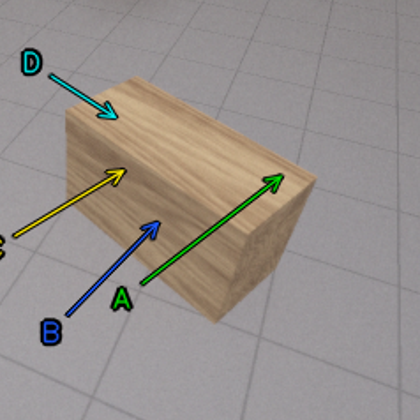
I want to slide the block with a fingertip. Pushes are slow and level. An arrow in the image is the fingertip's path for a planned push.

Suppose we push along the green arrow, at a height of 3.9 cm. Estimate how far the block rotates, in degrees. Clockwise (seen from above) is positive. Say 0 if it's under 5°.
-56
